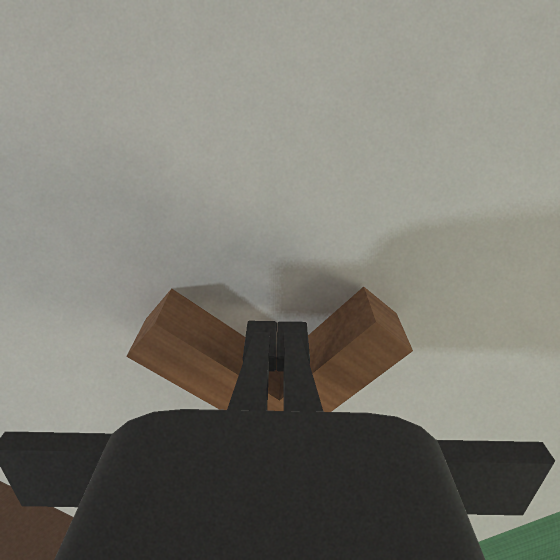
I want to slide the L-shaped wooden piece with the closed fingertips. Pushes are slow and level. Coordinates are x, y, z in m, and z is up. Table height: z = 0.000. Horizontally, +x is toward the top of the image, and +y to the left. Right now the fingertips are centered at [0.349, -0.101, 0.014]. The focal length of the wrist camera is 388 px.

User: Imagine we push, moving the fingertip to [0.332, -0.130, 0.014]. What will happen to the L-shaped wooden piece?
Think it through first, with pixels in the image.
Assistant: The push goes from [277, 327] to [347, 363].
In the image, it goes mostly right.
The center of mass is at [272, 364].
The push's line passes above the center of mass.
Pushing right, above the center of mass, turns it clockwise.
Answer: It slides, and turns clockwise by about 25° (seen from above).

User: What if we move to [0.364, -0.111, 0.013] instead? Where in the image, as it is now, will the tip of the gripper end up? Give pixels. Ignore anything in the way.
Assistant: [302, 295]

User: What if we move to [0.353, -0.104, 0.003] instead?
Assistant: [283, 305]

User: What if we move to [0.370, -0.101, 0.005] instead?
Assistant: [277, 271]

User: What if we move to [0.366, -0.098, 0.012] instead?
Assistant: [268, 288]
